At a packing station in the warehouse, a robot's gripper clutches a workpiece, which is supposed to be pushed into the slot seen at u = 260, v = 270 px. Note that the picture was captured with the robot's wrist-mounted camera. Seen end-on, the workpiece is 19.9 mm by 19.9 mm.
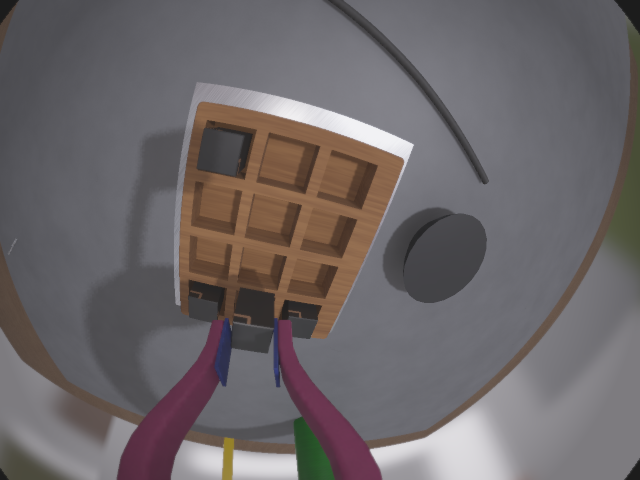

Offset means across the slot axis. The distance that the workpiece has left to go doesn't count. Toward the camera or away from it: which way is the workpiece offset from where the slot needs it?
Away
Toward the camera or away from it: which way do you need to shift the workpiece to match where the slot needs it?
Toward
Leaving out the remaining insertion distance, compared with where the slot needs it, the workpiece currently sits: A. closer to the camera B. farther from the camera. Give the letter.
B
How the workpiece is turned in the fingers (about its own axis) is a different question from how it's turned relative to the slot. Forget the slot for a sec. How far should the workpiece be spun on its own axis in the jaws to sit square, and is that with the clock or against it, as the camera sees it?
14 degrees against the clock
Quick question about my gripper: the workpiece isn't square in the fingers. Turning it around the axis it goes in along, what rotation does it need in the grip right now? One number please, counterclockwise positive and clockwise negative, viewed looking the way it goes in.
14°
